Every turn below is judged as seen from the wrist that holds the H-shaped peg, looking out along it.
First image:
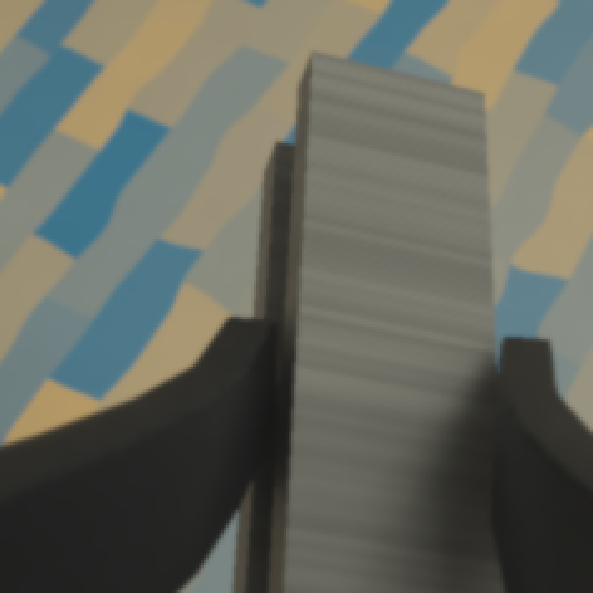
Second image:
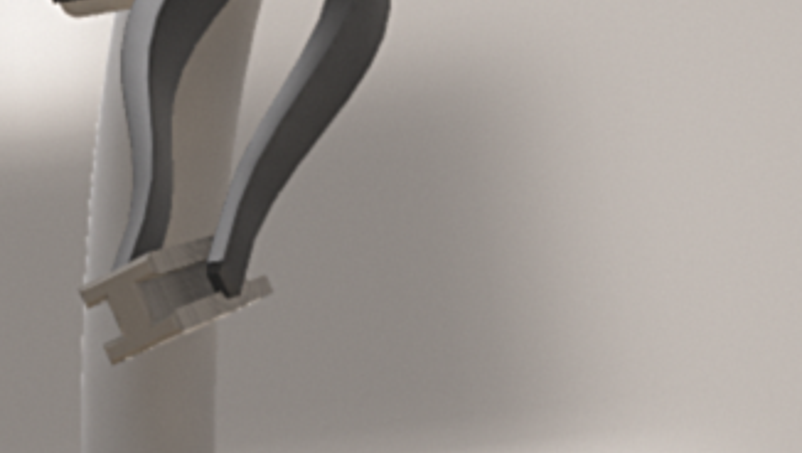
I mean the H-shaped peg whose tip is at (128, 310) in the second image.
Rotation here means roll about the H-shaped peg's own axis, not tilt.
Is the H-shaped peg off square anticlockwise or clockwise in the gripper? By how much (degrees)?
Clockwise, 17.1 degrees

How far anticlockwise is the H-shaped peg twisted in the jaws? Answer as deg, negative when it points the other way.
-17.1

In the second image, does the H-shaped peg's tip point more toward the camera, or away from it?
Toward
